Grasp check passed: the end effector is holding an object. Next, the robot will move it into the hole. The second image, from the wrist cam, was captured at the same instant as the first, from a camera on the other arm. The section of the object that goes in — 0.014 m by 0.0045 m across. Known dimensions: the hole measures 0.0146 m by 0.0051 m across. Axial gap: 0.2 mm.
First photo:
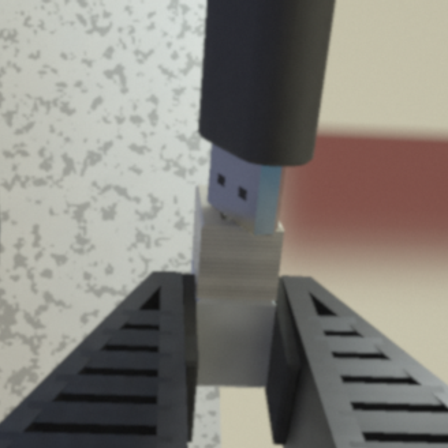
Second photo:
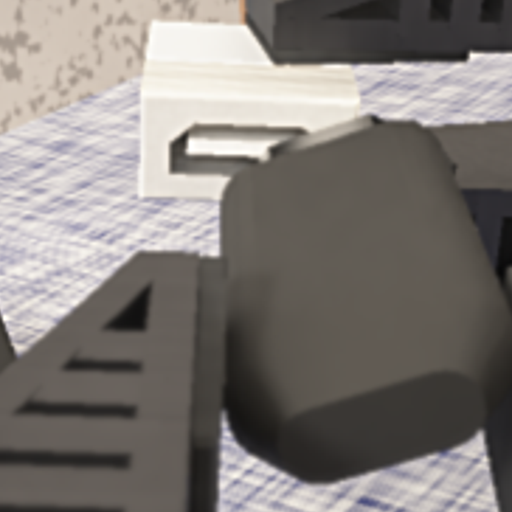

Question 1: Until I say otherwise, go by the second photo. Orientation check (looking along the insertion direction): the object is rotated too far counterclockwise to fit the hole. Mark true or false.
True
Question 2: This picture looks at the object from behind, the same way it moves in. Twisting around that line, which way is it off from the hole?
Counterclockwise.
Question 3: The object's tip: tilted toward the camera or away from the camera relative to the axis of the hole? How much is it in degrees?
Away, 1 degree
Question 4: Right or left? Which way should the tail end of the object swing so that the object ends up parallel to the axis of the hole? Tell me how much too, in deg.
Left, 1 degree
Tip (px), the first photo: (244, 218)
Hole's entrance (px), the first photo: (236, 204)
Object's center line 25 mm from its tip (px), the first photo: (266, 5)
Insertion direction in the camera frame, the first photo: [-0.04, 0.90, 0.44]
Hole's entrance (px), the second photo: (248, 151)
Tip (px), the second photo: (325, 151)
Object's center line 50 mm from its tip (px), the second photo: (381, 427)
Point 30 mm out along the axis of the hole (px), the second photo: (253, 294)
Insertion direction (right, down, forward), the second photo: [-0.03, -0.48, 0.87]
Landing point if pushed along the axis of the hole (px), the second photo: (325, 150)
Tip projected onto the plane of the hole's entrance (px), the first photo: (244, 219)
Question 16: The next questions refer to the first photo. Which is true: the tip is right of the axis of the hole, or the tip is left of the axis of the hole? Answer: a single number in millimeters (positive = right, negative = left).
1
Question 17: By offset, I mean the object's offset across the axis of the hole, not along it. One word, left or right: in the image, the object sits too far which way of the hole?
right
